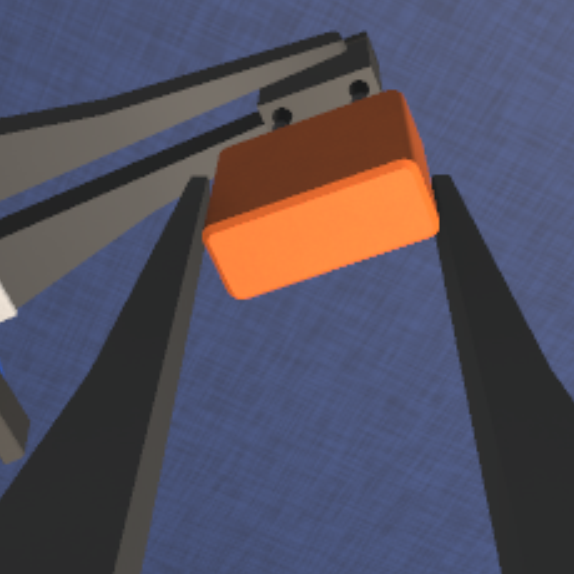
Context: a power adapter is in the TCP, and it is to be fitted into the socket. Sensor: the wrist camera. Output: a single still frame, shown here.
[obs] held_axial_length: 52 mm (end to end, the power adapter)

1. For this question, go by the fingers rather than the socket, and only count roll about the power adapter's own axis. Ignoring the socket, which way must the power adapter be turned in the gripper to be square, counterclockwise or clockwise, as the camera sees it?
It must be turned clockwise in the gripper.
